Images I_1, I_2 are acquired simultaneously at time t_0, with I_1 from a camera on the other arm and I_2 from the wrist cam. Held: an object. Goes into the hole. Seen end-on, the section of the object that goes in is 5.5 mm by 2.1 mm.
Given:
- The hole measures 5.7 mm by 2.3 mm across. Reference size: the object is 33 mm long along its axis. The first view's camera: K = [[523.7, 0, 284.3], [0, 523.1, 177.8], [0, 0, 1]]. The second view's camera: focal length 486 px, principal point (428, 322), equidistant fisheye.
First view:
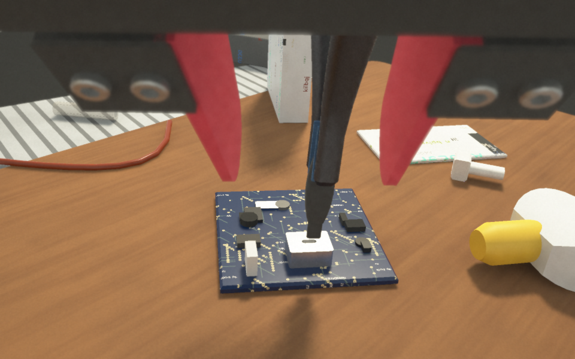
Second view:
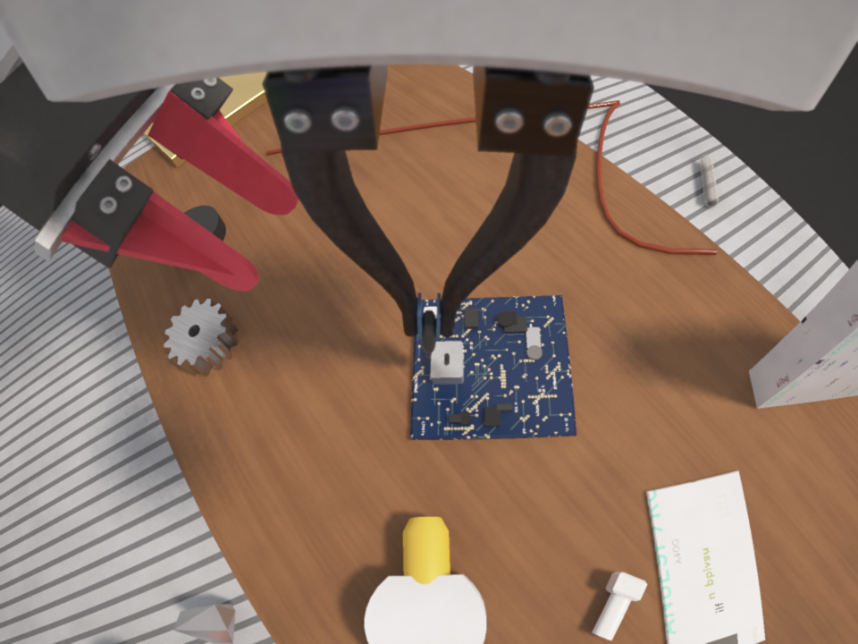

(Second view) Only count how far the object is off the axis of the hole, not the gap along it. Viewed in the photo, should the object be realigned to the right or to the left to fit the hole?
Right
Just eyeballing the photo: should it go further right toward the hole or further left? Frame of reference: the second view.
It should go further right.
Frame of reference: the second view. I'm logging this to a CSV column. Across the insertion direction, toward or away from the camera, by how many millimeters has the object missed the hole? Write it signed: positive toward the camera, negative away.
-1.6
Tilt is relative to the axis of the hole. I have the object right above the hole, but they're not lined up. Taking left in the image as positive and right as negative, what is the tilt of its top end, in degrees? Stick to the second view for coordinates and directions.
-5°
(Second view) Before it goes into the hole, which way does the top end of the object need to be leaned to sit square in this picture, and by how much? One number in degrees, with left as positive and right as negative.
5°
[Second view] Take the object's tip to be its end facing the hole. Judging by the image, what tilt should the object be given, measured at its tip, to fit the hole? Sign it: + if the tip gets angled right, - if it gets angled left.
5°
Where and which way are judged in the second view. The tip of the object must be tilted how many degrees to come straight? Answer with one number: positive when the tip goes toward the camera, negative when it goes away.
+5°
